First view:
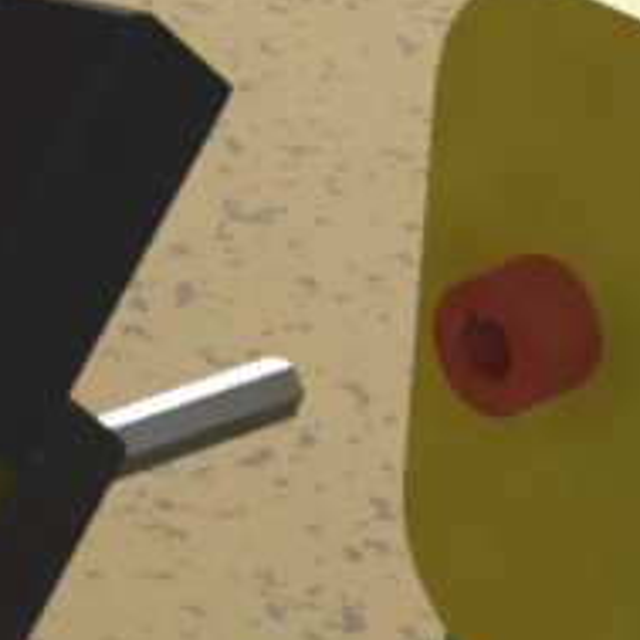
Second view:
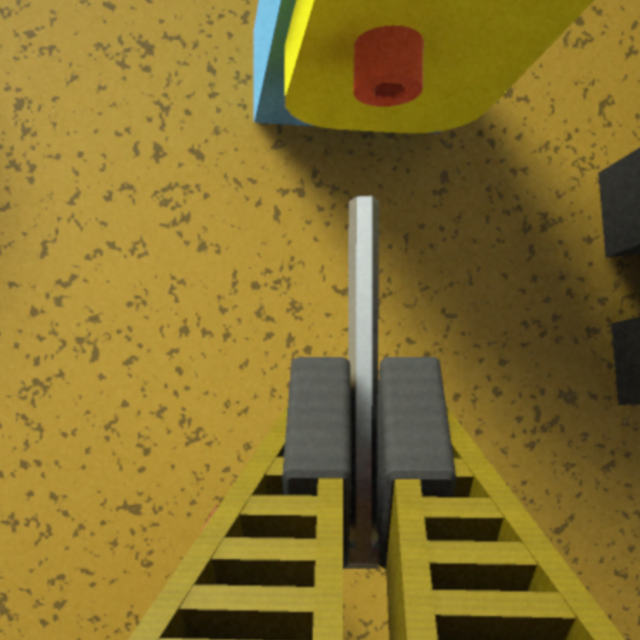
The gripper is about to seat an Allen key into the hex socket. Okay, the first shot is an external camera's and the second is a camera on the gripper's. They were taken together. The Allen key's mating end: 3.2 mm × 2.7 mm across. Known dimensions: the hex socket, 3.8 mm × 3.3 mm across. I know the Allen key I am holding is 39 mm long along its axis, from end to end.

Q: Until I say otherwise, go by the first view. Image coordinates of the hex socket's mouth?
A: [484, 349]

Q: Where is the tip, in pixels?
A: [285, 386]

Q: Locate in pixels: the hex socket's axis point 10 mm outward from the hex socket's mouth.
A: [344, 409]

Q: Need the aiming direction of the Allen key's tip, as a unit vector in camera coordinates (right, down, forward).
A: [0.73, -0.19, 0.66]

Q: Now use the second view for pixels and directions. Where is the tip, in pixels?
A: [363, 200]

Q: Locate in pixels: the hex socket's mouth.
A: [387, 91]

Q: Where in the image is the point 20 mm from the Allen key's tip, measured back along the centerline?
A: [363, 390]

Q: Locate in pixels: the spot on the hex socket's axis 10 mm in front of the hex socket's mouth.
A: [386, 188]

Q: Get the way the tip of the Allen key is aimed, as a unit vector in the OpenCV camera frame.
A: [0.00, -1.00, -0.01]

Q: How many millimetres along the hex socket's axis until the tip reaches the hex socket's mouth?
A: 11.5 mm

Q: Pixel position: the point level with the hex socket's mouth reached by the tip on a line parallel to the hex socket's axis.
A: [365, 86]

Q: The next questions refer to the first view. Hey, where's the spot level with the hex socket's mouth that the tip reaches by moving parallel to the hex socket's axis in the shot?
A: [447, 318]

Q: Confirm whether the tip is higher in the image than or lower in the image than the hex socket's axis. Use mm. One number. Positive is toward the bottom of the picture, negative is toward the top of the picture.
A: -2.2

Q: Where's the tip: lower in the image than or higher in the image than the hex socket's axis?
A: higher

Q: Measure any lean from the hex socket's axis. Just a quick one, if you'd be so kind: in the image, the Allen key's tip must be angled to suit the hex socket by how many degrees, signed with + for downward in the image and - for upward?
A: -3°

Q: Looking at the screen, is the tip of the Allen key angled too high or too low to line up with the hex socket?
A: Too low

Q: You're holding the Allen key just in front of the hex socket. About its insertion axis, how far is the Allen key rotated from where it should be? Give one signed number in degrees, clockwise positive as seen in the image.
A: -12°

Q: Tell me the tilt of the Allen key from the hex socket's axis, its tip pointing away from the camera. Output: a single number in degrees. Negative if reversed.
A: 2

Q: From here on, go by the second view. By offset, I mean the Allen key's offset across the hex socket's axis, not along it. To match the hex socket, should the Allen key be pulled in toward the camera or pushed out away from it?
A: Pushed out

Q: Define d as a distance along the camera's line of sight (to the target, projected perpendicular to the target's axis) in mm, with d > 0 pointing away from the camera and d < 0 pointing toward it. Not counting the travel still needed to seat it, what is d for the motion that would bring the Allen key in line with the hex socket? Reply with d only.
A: 1.3
